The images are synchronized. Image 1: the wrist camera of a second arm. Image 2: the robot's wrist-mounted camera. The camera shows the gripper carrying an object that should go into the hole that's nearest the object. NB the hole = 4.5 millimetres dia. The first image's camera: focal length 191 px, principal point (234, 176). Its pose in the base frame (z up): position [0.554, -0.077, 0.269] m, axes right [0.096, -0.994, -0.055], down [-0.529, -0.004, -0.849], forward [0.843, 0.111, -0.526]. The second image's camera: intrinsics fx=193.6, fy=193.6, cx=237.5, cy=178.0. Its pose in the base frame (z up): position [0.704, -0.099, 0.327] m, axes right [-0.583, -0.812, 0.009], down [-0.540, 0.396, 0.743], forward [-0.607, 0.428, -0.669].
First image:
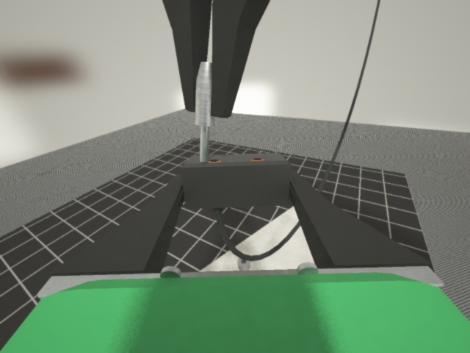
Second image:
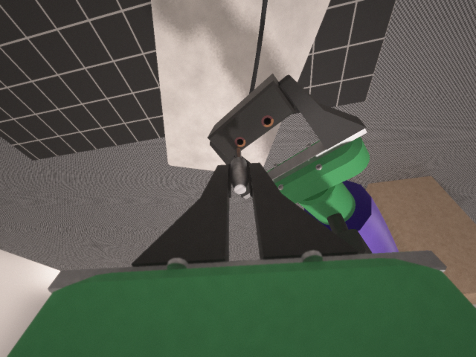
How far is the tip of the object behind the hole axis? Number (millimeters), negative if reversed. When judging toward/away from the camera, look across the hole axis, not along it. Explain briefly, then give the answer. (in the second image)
The second image: leading end at (237, 149), hole at (240, 142)
The first image: leading end at (203, 162), hole at (214, 160)
Let g be the gap along the axis, d the offset away from the second image's camera, and s the offset to the right in the second image
s ≈ -0.1 mm
In the second image it looks 5.4 mm out along the axis: 0.46 g + 0.89 d = 5.4
In the first image it looks -0.4 mm out along the axis: 0.97 g - 0.12 d - 0.21 s = -0.4
Solving: g = 0.3 mm, d = 5.9 mm
So: 5.9

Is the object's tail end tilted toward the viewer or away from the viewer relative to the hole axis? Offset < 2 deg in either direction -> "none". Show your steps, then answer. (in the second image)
Leading end at (237, 149)
30 mm back along its center line: (239, 175)
If it were straight, that would be at (231, 176)
The difference has a component of 2.9 px toward the viewer
At about 1.46 px/mm, that's 2.9 / 1.46 = 2.0 mm
Its tail end leans asin(2.0 / 30) = 4° that way, so its leading end points away from the viewer
So: Toward

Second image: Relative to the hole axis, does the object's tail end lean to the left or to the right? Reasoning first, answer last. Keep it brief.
Leading end at (237, 149)
30 mm back along its center line: (239, 175)
If it were straight, that would be at (231, 176)
The difference has a component of 7.7 px to the right
At about 1.83 px/mm, that's 7.7 / 1.83 = 4.2 mm
Its tail end leans asin(4.2 / 30) = 8° that way, so its leading end points to the left
So: Right
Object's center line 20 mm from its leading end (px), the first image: (205, 120)
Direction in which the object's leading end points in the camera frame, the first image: [-0.10, 0.92, 0.39]
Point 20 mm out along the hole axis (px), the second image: (236, 157)
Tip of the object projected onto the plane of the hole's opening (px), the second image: (238, 149)
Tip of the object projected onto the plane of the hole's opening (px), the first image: (203, 162)

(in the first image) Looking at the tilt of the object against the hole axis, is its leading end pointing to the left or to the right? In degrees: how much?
7 deg left

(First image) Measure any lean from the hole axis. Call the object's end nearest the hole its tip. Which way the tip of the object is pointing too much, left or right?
It points too much to the left.

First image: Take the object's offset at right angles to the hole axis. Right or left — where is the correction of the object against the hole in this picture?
Right

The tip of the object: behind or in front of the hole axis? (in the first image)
In front

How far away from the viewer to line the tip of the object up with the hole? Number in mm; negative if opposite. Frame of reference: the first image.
2.7
